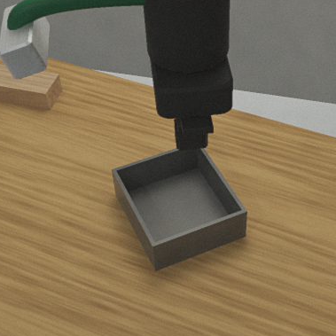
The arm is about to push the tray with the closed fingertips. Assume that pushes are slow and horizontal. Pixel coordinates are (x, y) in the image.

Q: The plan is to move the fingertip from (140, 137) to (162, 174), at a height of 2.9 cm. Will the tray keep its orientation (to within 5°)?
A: Yes.
